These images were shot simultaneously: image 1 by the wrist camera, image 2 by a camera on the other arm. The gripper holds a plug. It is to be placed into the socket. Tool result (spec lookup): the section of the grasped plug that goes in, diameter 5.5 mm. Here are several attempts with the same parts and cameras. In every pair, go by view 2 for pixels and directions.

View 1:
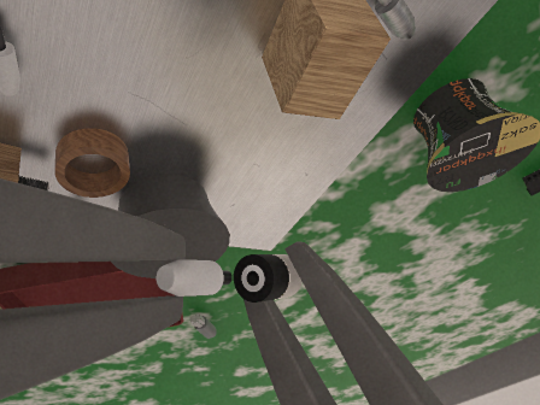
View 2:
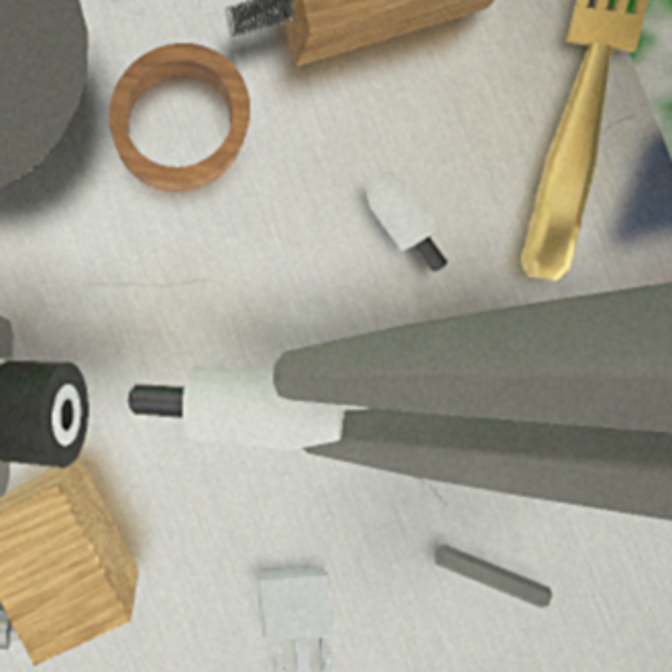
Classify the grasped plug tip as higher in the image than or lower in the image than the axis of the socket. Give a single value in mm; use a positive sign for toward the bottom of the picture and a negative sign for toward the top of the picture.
-3.4
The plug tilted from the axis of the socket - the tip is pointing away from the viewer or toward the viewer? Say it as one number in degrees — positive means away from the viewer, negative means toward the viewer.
-2
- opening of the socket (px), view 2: [66, 414]

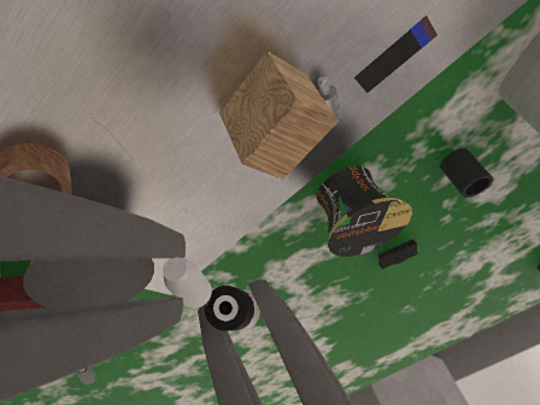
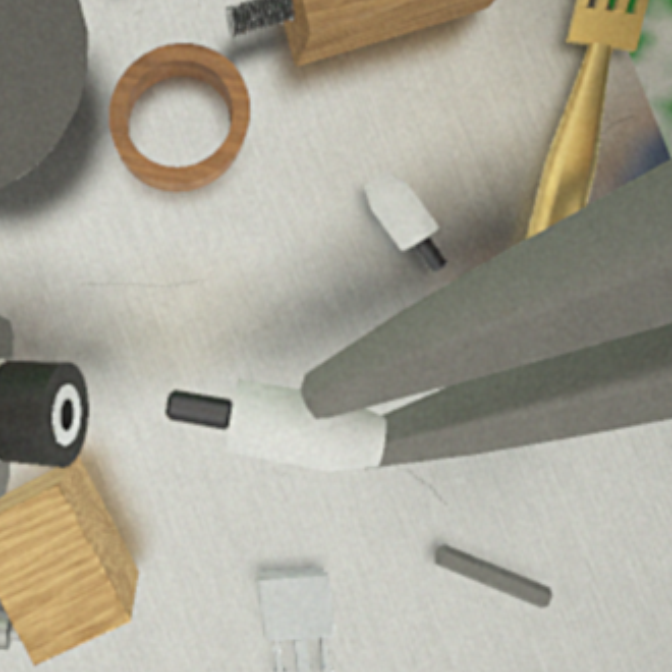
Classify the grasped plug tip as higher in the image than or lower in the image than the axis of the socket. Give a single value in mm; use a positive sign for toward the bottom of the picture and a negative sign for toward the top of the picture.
-2.9
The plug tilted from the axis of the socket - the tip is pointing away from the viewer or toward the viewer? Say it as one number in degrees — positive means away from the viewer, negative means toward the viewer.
-13
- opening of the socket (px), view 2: [66, 414]

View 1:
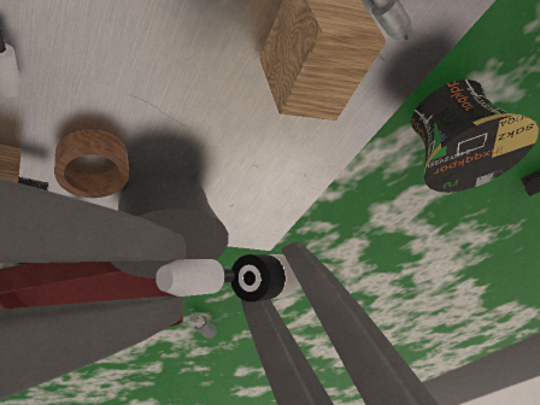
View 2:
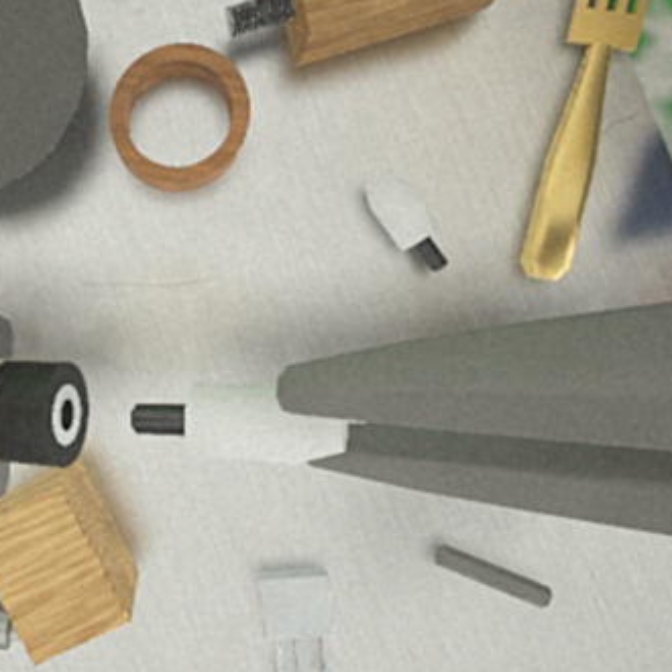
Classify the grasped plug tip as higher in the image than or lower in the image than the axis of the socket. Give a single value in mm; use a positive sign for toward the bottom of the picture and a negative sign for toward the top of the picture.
-0.1
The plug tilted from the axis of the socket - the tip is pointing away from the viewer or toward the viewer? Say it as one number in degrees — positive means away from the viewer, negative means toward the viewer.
-1
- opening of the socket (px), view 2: [66, 414]

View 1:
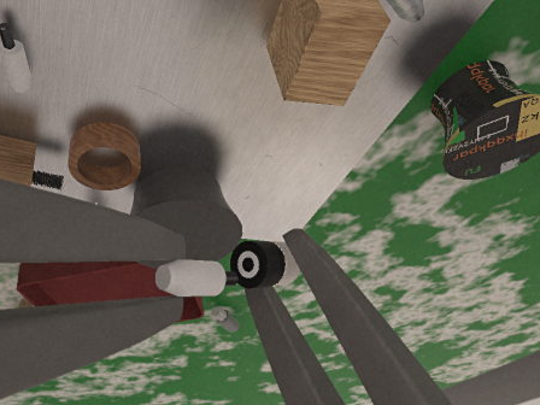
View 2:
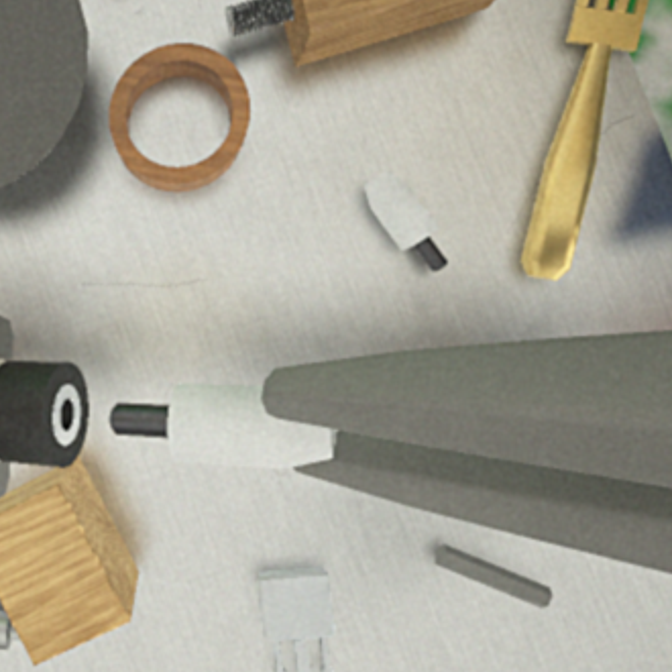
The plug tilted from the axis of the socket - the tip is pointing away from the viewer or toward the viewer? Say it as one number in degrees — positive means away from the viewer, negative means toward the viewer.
-4
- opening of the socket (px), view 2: [66, 414]
